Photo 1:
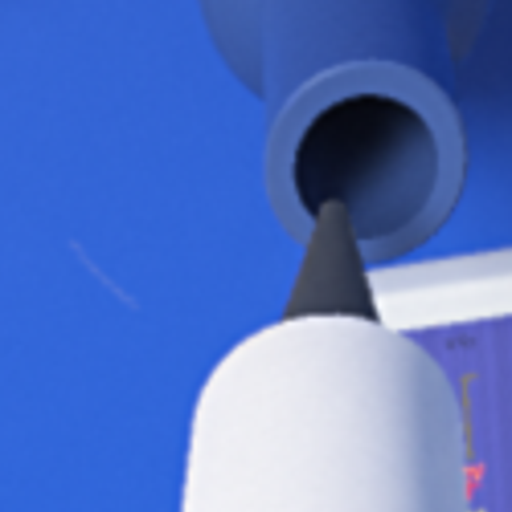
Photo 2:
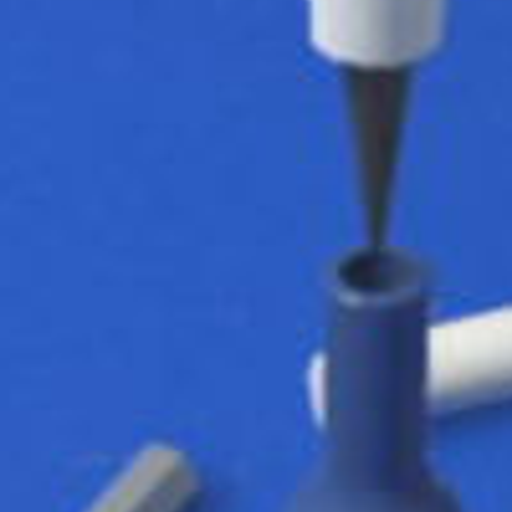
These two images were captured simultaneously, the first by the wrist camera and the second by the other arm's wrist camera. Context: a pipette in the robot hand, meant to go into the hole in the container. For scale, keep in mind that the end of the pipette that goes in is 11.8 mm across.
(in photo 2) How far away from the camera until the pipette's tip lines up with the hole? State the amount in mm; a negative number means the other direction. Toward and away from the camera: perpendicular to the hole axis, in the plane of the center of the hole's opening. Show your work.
Photo 2: tip at (375, 246), hole at (377, 271)
Photo 1: tip at (333, 214), hole at (365, 168)
Let g be the gap along the axis, d the offset away from photo 2's camera, and s the offset to the right in photo 2
s ≈ -0.5 mm
In photo 2 it looks 3.7 mm out along the axis: 0.83 g + 0.56 d = 3.7
In photo 1 it looks -3.0 mm across the axis (right is positive): 0.92 d + 0.38 s = -3.0
Solving: g = 6.5 mm, d = -3.1 mm
=> 3.1

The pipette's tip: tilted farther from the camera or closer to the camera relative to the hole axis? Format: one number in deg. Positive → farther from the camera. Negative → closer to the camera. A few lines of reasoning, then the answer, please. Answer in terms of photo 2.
If it were straight, the pipette would be seen about 57° from end-on
It's seen about 55° from end-on
Its tail end leans 57 - 55 = 2° closer to the camera, so its tip points farther from the camera
=> 2

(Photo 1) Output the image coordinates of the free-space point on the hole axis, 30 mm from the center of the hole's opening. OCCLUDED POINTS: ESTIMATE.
(381, 331)

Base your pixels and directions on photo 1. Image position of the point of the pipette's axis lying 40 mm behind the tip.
(327, 465)

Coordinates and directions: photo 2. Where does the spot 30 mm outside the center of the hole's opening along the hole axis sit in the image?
(381, 102)

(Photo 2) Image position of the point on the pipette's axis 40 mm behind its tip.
(376, 13)

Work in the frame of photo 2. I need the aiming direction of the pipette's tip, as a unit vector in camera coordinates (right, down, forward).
[-0.03, 0.90, 0.44]

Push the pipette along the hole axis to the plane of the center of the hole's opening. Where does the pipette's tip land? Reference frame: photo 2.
(374, 282)

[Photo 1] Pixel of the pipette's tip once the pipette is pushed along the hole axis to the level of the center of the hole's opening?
(331, 182)

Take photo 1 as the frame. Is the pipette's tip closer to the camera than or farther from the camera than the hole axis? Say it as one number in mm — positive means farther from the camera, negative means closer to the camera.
0.8
